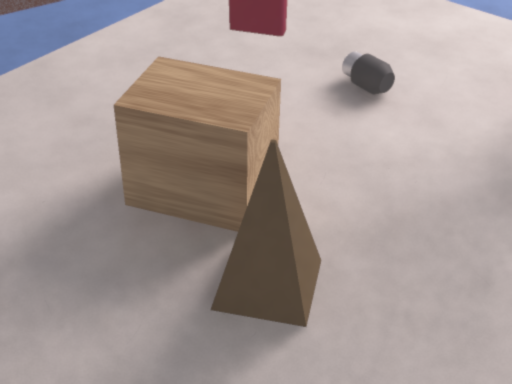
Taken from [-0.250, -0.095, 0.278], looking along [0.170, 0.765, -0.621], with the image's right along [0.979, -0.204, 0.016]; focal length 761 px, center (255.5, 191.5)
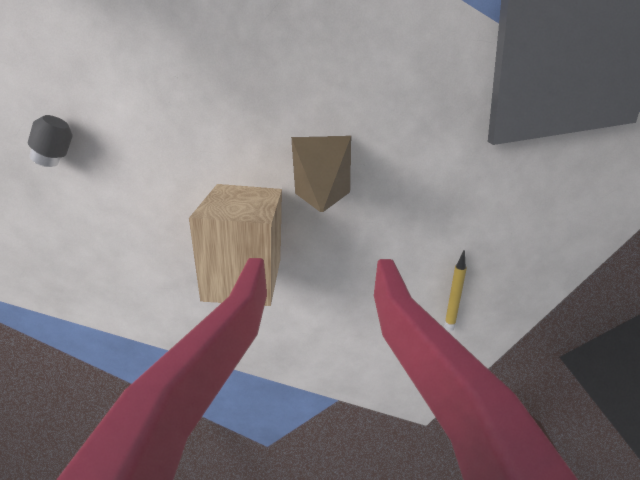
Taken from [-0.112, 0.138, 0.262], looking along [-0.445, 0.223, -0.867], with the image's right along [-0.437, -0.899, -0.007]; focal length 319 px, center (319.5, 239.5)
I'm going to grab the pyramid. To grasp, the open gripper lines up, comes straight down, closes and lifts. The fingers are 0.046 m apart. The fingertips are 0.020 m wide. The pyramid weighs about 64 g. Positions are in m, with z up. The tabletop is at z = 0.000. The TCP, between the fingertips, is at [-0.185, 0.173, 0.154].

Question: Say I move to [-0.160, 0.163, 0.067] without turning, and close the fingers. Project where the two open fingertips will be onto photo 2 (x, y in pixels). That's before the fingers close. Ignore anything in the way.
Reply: [281, 158] and [356, 159]

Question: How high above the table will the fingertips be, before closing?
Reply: 0.067 m

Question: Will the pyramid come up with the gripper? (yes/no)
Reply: no
